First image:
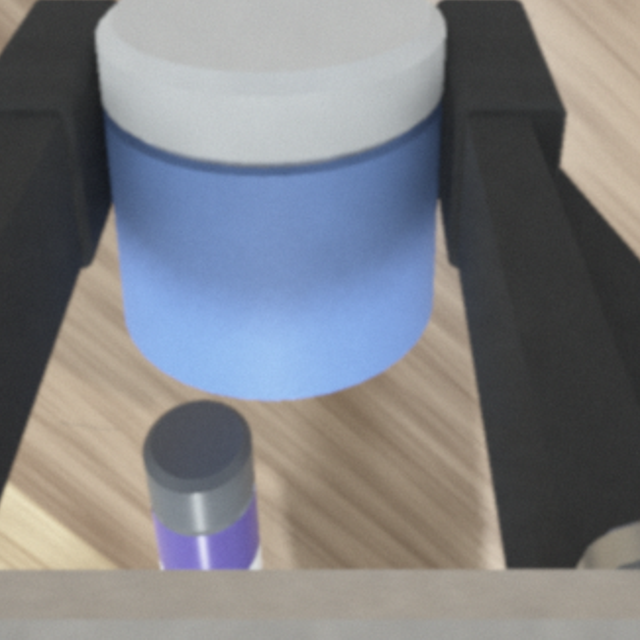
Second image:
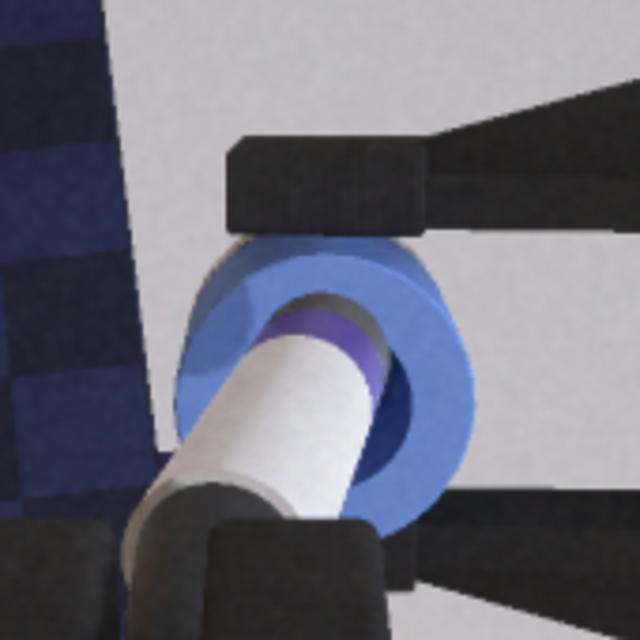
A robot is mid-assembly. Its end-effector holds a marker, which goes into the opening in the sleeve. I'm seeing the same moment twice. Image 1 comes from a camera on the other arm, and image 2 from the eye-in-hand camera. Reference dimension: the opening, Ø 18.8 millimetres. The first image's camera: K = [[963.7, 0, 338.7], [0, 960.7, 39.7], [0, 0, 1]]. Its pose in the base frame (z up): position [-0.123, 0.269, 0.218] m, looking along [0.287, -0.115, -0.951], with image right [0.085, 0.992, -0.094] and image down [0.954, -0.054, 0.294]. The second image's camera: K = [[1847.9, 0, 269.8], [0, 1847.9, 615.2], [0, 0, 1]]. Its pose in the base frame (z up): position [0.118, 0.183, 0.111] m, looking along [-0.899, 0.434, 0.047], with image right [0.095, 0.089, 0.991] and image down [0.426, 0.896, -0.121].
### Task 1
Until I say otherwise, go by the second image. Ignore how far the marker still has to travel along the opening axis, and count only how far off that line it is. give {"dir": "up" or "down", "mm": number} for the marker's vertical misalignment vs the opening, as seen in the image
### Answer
{"dir": "up", "mm": 10.1}

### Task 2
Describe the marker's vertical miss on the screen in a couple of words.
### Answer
Too far up

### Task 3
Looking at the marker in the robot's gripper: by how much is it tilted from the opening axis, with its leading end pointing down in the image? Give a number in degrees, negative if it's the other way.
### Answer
-0.3

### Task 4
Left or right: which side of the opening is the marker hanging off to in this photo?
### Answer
left

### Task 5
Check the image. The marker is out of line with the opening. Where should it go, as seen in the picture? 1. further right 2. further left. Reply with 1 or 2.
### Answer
1

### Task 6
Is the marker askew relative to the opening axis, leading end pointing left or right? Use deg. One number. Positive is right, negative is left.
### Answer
7.9

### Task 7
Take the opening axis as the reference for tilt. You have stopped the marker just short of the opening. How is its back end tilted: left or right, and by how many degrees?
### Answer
Left, 7.9°
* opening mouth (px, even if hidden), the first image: (280, 292)
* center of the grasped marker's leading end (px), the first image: (196, 438)
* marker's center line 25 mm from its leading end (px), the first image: (212, 566)
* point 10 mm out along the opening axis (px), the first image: (282, 367)
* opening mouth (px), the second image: (324, 406)
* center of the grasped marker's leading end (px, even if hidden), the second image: (324, 356)
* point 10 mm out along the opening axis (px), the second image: (326, 430)
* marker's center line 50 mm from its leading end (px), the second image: (241, 516)
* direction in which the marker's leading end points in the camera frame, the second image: [0.14, -0.35, 0.93]
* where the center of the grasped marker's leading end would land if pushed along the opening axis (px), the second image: (319, 313)
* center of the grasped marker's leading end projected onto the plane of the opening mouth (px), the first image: (185, 288)

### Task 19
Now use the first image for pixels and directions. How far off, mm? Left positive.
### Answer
9.9 mm

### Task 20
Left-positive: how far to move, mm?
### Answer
-9.9 mm
